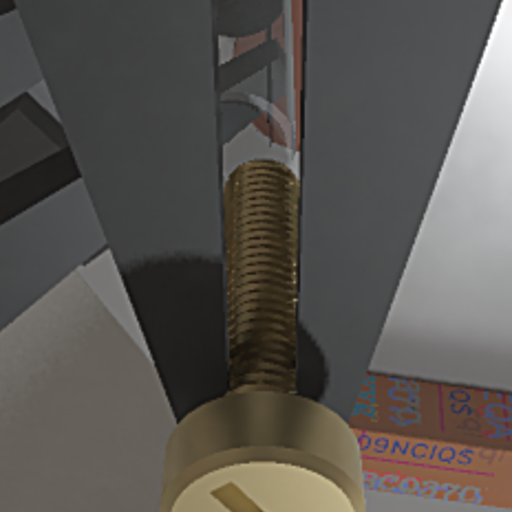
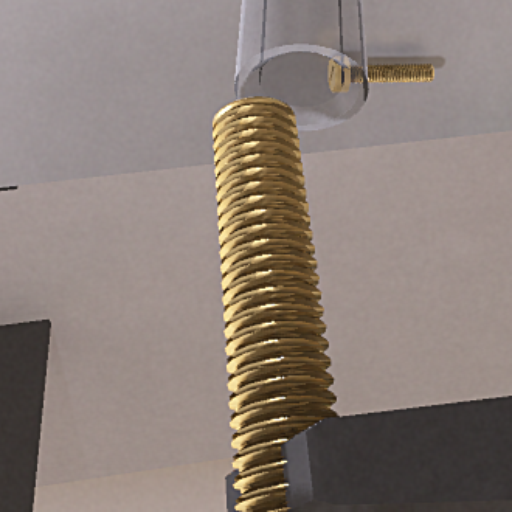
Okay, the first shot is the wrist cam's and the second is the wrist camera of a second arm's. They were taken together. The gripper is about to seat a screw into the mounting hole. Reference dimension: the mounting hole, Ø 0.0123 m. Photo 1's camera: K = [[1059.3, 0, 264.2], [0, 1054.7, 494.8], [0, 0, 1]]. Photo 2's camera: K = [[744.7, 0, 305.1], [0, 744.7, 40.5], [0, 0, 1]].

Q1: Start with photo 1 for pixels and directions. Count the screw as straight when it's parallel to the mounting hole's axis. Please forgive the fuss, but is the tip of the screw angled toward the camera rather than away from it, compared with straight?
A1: No
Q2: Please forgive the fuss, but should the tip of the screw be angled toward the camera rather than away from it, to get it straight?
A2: Yes
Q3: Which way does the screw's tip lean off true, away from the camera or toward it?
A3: Away
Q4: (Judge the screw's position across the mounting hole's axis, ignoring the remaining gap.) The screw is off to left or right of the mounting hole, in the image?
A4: Right
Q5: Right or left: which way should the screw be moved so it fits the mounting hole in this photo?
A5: left
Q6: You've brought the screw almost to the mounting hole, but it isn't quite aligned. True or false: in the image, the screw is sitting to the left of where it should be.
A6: False
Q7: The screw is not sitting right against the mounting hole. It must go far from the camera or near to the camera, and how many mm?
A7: Near to the camera, by 5.0 mm.
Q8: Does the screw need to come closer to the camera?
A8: Yes.
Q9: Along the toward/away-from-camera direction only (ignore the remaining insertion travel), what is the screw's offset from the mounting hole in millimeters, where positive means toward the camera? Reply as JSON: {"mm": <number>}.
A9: {"mm": -5.0}
